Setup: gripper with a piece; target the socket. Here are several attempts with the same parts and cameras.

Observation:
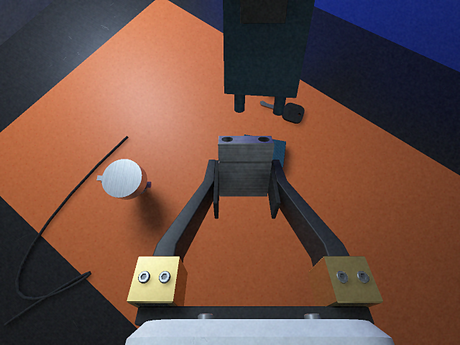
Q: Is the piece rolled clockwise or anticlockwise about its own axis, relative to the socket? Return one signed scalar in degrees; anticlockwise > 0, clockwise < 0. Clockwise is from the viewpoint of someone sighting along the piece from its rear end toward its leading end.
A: -12
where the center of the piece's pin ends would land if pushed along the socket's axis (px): (256,137)

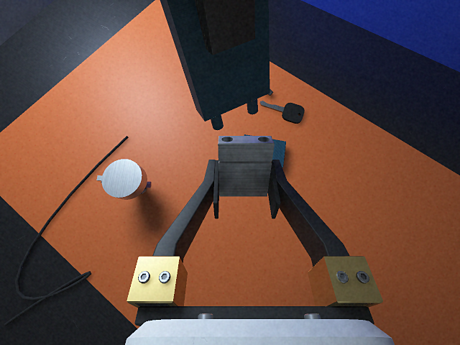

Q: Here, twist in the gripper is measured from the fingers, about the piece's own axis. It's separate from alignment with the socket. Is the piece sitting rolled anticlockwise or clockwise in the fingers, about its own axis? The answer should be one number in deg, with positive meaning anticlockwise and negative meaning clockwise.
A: 0

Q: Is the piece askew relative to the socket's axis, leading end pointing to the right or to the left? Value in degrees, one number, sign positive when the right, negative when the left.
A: 8

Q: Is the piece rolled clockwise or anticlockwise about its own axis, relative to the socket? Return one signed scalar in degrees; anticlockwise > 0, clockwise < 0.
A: 24
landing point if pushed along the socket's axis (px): (235,140)

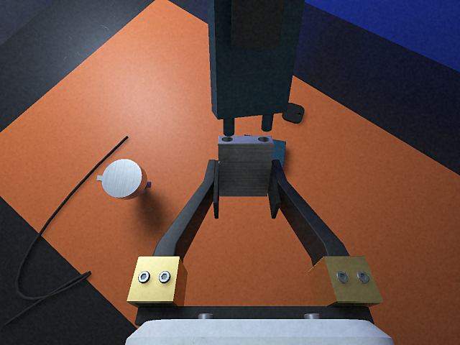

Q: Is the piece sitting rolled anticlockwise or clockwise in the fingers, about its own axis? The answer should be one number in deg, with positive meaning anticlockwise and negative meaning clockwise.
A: 16

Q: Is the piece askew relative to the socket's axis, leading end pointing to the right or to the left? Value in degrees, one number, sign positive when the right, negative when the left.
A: 0

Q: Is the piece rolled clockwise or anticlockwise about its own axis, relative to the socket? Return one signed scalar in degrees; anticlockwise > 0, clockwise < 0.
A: 16
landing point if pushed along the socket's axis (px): (247,145)

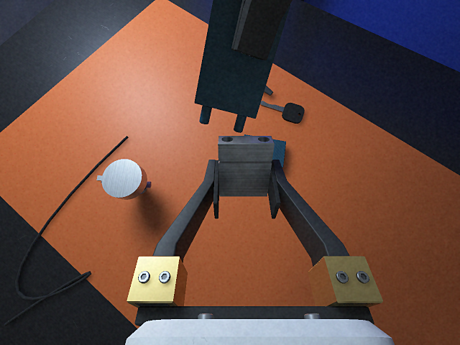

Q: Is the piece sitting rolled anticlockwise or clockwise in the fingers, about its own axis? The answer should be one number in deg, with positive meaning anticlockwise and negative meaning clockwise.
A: -23

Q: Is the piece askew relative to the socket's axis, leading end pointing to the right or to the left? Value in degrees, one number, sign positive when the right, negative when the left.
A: -14

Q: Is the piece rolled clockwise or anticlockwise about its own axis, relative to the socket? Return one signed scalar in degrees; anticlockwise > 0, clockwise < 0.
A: 1
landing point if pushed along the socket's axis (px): (221,132)

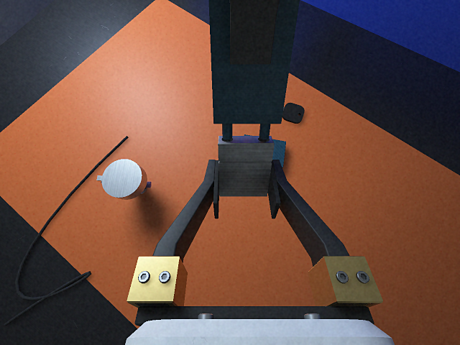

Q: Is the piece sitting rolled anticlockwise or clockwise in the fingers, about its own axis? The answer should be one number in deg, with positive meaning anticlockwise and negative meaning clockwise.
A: 0

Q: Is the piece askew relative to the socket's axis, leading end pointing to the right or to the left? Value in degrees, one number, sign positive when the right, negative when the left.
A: 0

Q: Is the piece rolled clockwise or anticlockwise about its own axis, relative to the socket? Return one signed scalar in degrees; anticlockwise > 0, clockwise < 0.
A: 0
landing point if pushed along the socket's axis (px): (245,139)

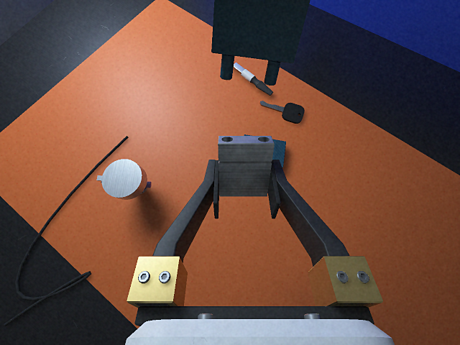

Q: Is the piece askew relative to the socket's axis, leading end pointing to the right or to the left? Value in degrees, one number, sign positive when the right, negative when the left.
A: -7

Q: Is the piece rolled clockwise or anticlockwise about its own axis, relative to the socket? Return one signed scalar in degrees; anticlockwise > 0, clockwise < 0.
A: -1
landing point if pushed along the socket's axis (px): (244,142)

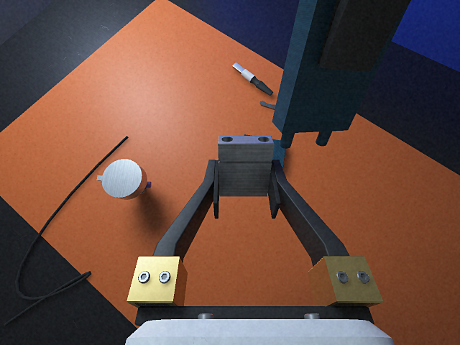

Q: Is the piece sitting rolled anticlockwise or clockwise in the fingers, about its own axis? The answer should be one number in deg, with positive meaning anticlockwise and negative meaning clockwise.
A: 13

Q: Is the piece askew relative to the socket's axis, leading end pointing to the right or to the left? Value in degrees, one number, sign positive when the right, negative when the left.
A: -5

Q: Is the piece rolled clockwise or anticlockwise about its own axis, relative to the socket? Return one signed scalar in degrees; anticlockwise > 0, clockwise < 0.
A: 13
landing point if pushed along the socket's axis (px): (302,149)

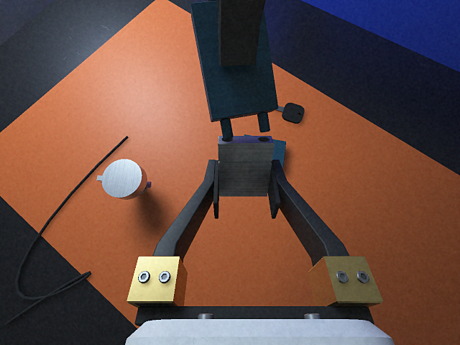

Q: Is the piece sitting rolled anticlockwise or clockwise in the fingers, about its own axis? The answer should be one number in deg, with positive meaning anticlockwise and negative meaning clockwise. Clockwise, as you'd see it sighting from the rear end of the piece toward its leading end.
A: 2

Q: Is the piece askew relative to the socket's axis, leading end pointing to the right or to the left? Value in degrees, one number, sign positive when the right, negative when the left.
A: 13

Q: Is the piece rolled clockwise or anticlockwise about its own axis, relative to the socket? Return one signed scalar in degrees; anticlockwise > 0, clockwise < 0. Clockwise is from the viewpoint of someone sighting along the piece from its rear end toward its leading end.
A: 11
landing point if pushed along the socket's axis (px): (246,142)
